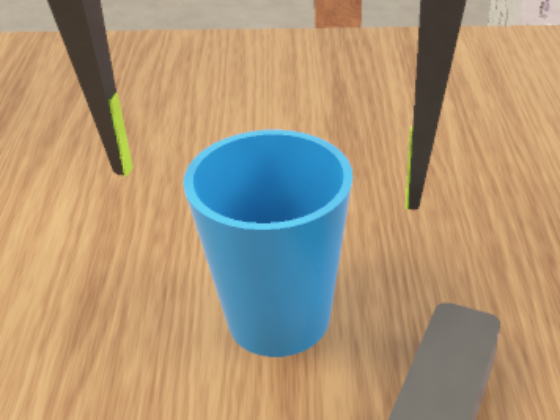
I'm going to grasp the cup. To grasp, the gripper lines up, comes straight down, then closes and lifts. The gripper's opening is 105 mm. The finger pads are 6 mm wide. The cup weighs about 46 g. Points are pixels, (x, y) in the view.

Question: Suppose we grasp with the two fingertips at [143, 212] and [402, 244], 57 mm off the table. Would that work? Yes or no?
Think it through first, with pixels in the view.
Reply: Way in: clear.
The fingers overlap it by 22 mm from their tips.
Width at the pads: 62 mm
Once gripped, the pads press on it about 10° from head-on.
Weight: about 46 g
Center of mass: [274, 255], 6 mm horizontally from the middle of where it's gripped
The pads can hold that.
Answer: Yes
